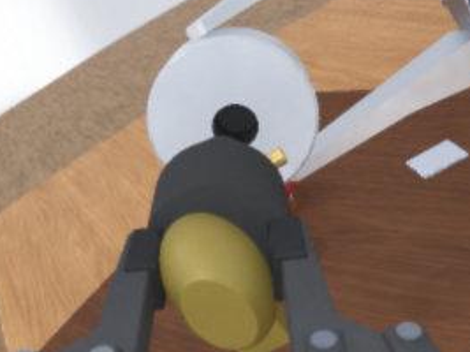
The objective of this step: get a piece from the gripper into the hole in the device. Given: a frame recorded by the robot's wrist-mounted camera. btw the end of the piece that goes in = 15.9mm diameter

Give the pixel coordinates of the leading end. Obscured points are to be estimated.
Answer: (221, 157)

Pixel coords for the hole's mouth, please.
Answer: (235, 126)

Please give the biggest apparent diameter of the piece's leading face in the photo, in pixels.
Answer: 46 px

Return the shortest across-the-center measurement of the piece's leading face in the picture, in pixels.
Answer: 42 px

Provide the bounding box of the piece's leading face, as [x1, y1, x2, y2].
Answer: [198, 135, 243, 177]

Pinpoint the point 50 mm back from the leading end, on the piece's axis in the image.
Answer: (220, 237)

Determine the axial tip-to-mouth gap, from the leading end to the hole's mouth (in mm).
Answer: 22.6 mm

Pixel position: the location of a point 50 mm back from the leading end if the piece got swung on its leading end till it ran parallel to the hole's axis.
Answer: (207, 225)

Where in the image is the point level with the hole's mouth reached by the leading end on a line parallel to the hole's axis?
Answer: (225, 135)

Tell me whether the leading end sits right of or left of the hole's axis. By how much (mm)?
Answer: Left, 3.0 mm

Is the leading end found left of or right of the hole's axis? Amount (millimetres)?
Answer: Left, 3.0 mm

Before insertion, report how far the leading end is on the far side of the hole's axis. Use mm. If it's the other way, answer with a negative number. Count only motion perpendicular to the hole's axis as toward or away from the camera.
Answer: 4.0

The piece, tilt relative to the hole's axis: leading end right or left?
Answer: Left

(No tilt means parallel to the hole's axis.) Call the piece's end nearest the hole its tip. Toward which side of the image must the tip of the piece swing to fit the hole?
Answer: Right

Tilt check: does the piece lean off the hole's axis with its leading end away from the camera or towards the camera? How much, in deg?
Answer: Towards, 3°
